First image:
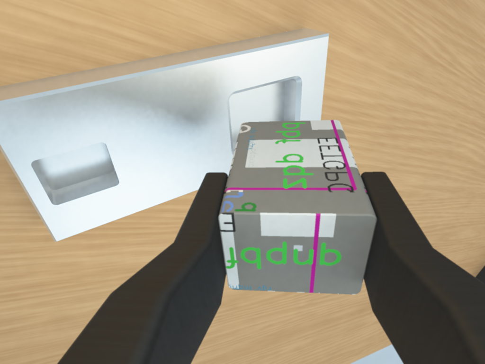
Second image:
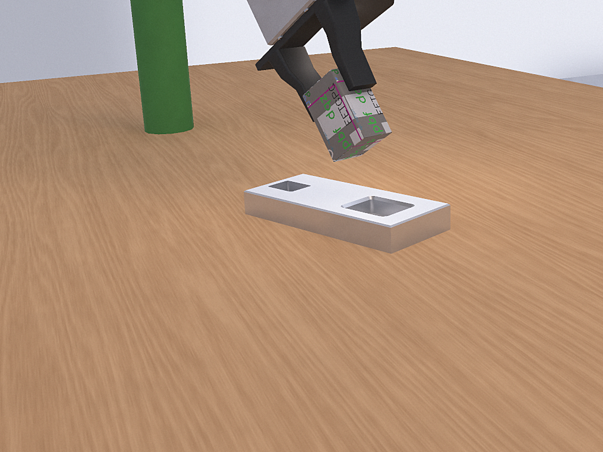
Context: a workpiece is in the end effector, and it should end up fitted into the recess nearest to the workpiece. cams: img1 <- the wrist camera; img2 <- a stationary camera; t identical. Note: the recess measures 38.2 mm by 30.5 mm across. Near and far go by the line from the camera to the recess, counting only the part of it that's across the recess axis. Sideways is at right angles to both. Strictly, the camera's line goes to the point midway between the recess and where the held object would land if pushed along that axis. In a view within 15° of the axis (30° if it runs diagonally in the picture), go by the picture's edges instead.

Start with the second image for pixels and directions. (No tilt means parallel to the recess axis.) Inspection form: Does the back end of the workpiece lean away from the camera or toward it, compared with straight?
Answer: The back end leans 26° away from the camera.

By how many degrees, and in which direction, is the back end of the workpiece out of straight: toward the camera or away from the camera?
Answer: 26°, away from the camera

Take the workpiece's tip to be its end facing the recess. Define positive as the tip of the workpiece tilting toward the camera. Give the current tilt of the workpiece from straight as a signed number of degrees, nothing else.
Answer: 26

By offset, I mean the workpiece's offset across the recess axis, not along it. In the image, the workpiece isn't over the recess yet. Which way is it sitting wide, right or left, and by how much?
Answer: Left, 8.9 mm

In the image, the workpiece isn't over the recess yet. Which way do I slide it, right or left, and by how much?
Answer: Right, 8.9 mm

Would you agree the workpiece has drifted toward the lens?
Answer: No

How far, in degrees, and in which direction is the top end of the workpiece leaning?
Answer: 23° to the left

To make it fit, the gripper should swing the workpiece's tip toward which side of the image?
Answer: Left
